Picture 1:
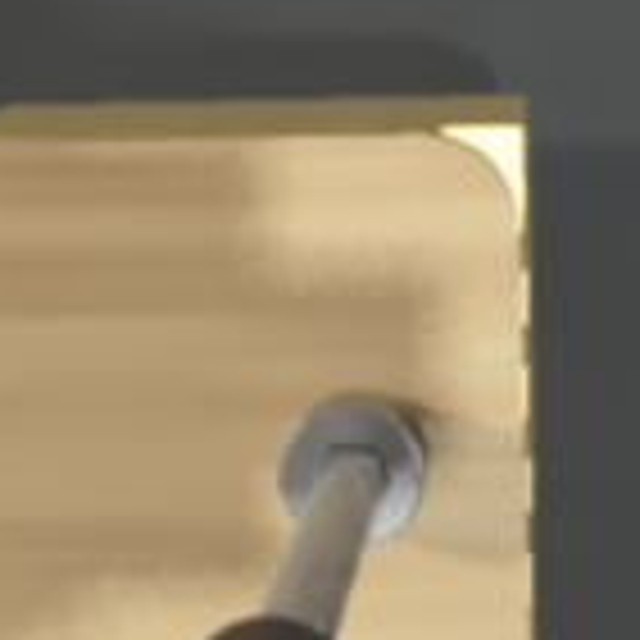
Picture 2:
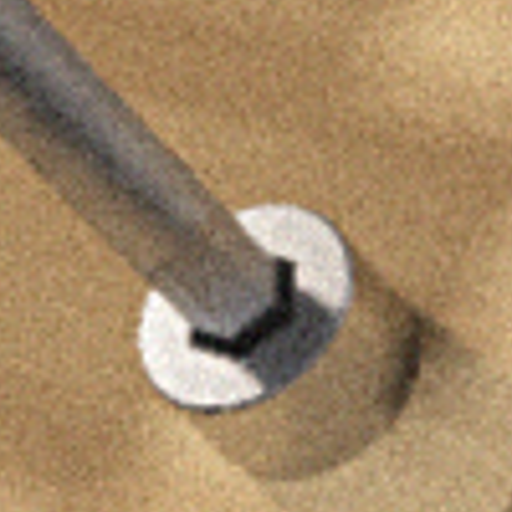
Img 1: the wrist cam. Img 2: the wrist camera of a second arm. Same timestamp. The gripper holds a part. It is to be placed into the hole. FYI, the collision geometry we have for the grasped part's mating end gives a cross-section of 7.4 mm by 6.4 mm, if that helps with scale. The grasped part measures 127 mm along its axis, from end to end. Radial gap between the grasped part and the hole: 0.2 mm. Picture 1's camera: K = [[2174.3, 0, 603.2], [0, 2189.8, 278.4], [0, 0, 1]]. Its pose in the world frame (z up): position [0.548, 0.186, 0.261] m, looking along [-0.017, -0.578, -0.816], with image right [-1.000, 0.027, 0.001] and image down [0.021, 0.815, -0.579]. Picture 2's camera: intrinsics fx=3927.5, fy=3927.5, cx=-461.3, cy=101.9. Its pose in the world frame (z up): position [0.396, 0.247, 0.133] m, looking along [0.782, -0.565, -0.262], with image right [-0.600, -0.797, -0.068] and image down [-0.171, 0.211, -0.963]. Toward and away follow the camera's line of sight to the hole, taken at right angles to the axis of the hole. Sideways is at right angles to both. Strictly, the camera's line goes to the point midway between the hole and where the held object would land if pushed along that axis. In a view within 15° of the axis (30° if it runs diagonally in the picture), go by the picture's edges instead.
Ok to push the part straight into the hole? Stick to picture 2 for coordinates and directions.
Yes. It's lined up and straight, so slide it straight in.
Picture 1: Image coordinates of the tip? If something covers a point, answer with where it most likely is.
(352, 481)
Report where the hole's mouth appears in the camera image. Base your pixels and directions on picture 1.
(351, 479)
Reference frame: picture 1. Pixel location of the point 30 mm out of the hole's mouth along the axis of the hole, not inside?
(323, 554)
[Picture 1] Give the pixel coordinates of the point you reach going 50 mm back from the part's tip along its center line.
(300, 618)
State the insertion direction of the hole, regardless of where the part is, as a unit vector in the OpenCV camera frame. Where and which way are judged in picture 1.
[-0.02, -0.16, 0.99]
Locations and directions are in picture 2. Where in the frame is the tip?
(235, 295)
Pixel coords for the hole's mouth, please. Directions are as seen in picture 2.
(241, 304)
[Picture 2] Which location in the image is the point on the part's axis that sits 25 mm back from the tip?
(39, 94)
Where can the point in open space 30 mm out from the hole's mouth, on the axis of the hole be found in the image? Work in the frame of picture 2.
(4, 63)
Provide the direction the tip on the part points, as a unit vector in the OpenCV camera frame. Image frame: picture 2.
[0.60, 0.54, 0.58]
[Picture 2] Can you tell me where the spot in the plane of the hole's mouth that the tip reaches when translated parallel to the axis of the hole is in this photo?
(244, 304)
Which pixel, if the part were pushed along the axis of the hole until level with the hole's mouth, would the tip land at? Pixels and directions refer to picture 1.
(353, 478)
